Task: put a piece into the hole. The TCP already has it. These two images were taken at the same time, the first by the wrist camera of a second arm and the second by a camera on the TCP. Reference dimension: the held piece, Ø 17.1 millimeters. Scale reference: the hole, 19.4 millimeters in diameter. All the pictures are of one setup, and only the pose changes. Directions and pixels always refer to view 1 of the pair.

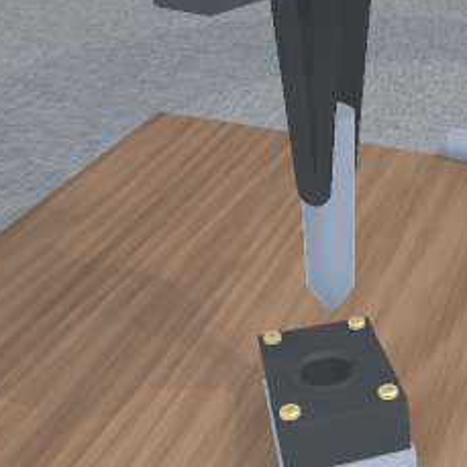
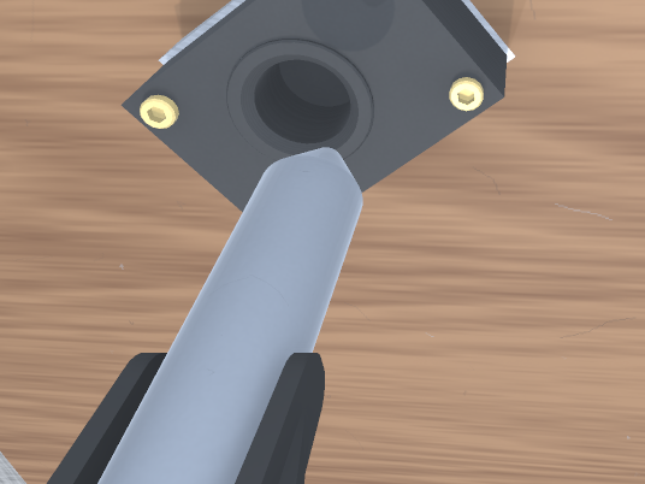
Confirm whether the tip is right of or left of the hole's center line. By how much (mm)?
5.2 mm right

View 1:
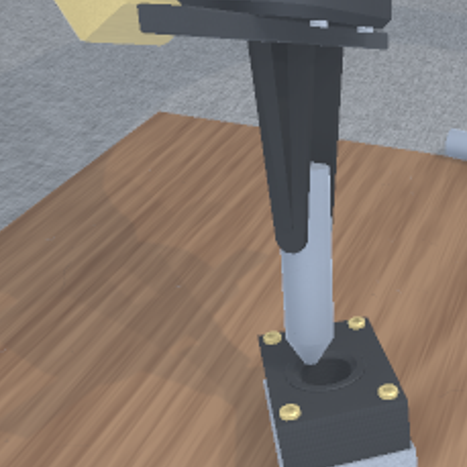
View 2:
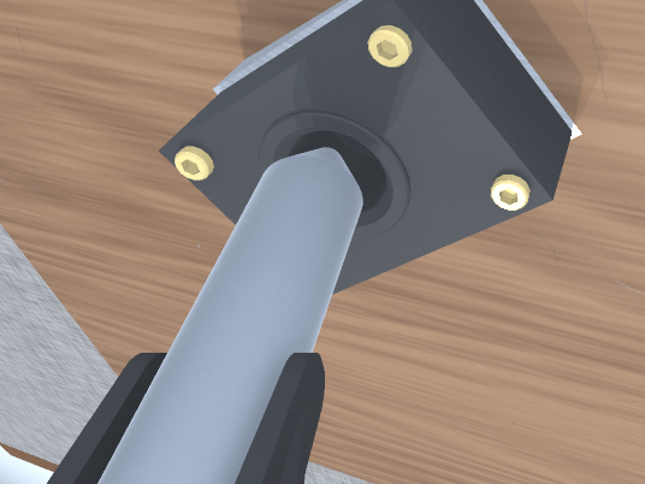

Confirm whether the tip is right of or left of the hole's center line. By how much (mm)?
4.9 mm left

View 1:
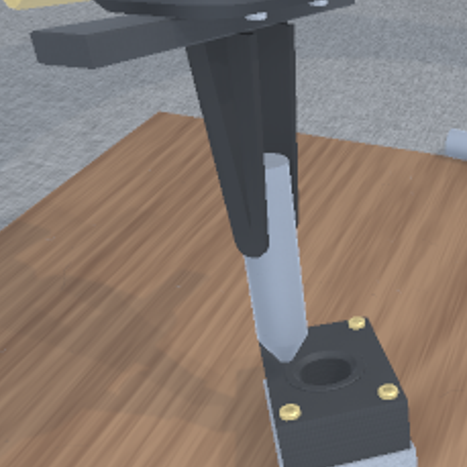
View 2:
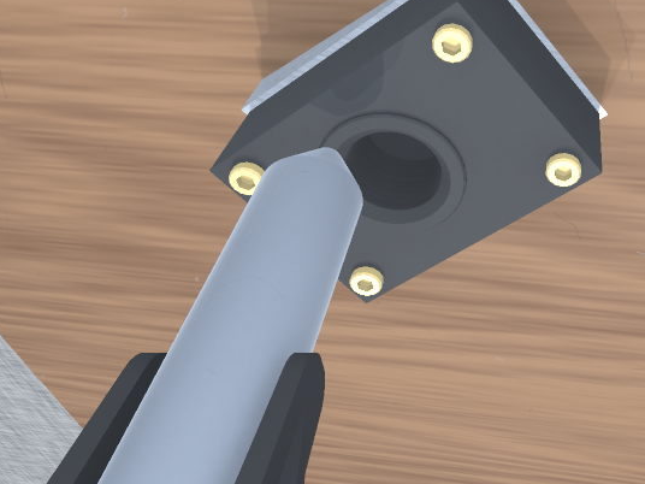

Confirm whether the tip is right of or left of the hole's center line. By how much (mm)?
13.2 mm left

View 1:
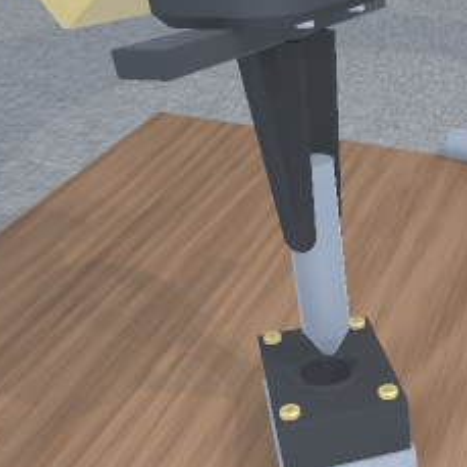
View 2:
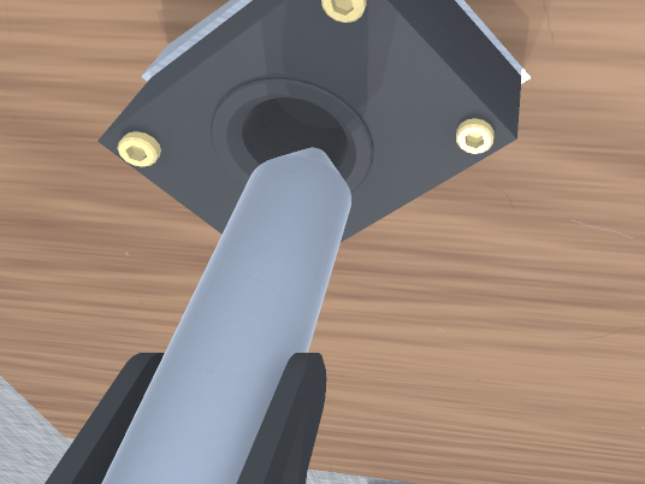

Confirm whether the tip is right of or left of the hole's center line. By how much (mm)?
2.3 mm right

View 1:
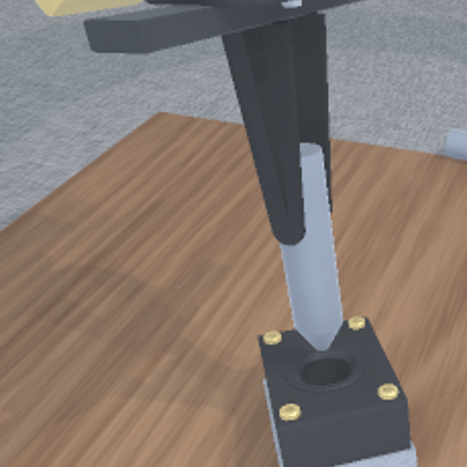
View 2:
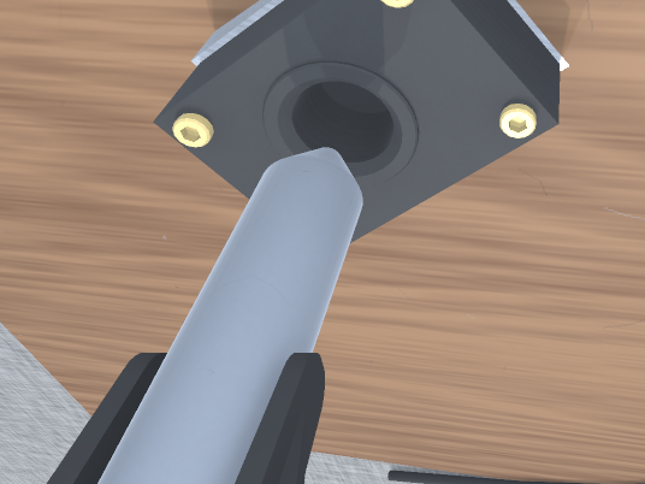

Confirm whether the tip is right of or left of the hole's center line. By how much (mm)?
0.0 mm

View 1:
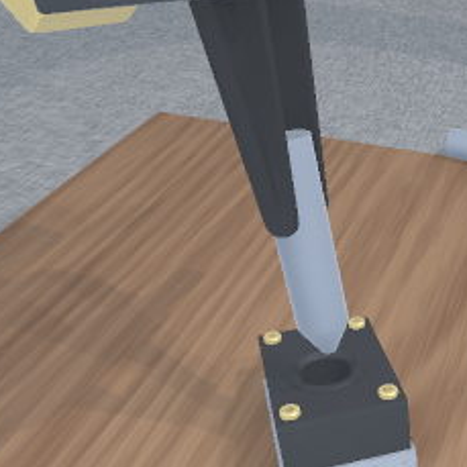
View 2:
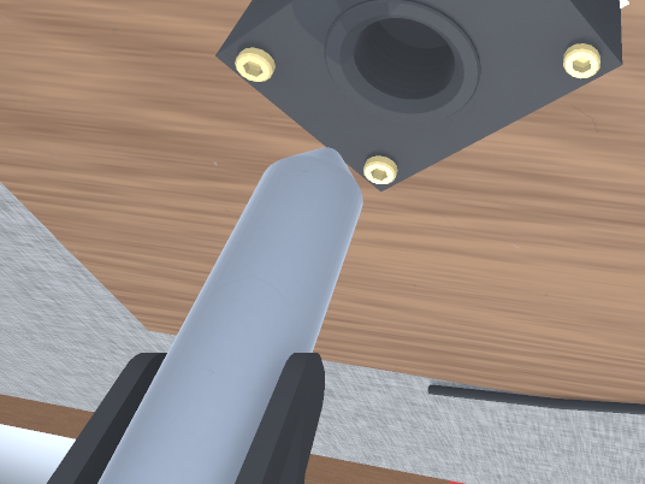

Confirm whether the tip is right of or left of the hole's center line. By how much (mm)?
2.2 mm right
